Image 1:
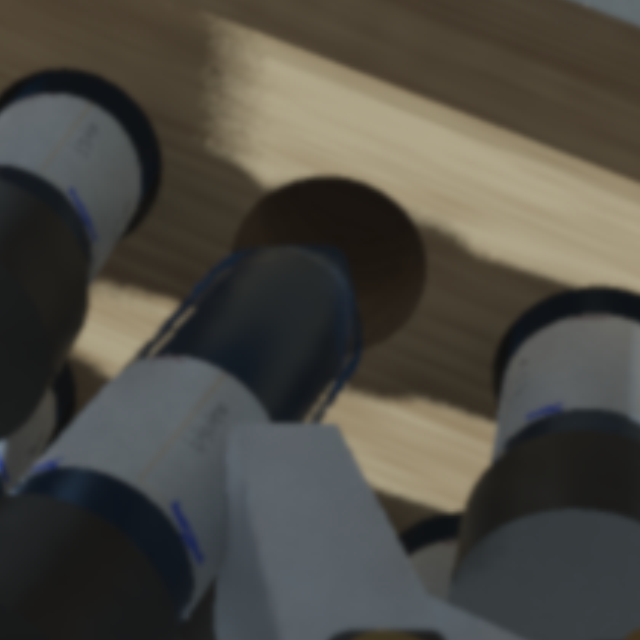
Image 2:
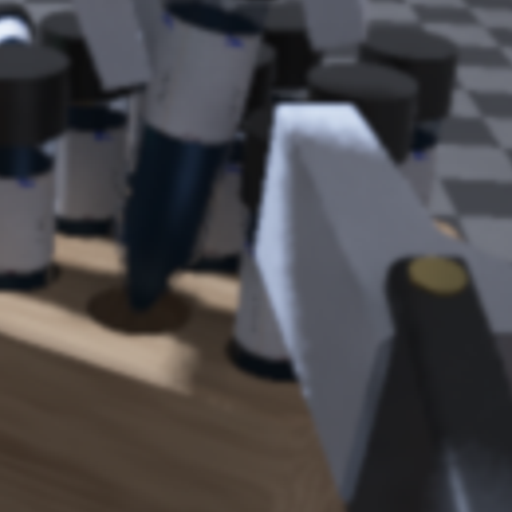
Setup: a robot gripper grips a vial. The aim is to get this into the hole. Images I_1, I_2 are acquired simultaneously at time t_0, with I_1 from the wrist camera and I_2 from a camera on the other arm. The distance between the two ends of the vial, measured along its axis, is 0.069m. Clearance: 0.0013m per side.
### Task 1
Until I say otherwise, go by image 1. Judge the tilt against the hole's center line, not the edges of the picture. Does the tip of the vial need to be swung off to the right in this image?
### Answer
No.
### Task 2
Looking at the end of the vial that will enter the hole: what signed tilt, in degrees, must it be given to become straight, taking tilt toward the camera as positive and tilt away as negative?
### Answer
-4.0°
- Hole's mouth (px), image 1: [327, 267]
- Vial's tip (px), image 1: [327, 264]
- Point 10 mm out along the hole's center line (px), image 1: [310, 314]
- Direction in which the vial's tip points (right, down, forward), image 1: [0.47, -0.53, 0.71]
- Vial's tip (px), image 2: [138, 309]
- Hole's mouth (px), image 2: [139, 310]
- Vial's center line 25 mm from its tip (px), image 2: [174, 174]
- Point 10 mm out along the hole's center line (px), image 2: [142, 256]
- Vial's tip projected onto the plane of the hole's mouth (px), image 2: [138, 311]
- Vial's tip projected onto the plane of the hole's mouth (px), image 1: [328, 262]
